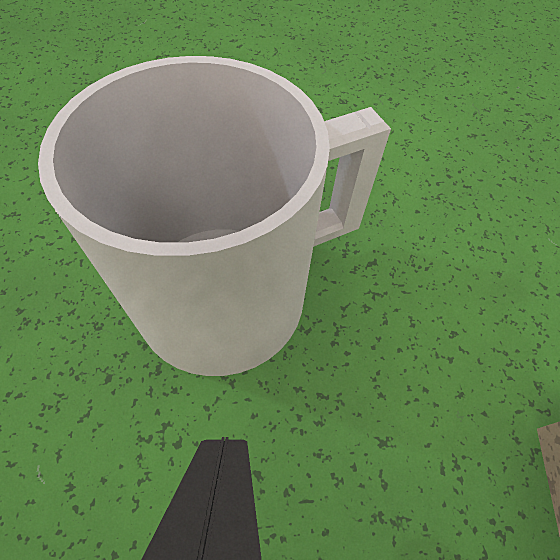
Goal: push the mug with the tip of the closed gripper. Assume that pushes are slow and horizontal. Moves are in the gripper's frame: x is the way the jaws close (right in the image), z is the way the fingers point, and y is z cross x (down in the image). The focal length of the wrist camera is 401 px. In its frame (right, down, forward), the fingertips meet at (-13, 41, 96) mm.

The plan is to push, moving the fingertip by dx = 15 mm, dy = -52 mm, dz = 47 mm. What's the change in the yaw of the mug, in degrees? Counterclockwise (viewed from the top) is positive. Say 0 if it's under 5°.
24

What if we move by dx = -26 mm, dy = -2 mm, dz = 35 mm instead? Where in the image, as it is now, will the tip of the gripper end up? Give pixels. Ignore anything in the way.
(154, 377)

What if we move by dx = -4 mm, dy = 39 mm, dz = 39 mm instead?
(227, 481)

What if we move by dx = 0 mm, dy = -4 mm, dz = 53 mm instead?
(241, 351)

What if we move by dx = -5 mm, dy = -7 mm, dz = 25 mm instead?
(216, 376)

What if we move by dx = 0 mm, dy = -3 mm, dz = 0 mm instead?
(225, 441)
